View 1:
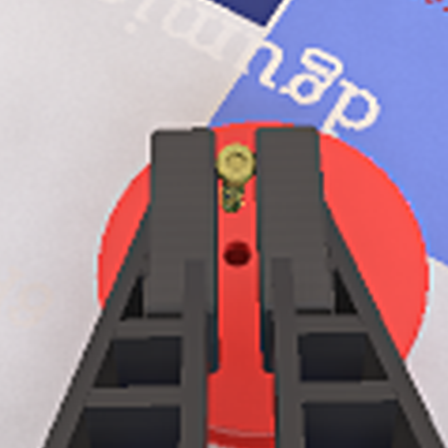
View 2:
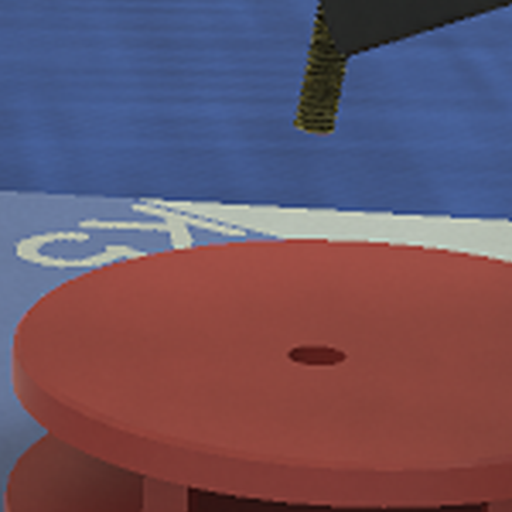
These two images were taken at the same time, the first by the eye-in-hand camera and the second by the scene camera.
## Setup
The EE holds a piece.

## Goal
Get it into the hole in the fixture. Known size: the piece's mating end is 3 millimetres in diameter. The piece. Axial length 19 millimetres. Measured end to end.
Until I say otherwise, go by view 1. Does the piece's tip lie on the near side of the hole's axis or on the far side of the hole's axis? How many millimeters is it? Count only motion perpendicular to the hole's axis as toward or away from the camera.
1.2 mm to the far side

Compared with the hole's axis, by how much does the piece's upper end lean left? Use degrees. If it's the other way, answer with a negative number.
-2

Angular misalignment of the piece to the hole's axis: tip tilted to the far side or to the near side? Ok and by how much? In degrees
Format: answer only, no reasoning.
7° to the far side

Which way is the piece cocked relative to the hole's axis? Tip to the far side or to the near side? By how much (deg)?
7° to the far side
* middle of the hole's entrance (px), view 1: [237, 254]
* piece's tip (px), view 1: [230, 203]
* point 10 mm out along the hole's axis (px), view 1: [237, 229]
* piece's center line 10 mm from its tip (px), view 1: [233, 183]
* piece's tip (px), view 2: [313, 128]
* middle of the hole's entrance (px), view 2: [316, 355]
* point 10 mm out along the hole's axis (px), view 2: [325, 221]
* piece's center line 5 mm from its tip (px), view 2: [327, 60]
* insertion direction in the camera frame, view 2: [-0.08, 0.98, 0.18]
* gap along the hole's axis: 16.9 mm
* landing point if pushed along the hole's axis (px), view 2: [298, 358]
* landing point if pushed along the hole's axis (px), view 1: [231, 246]
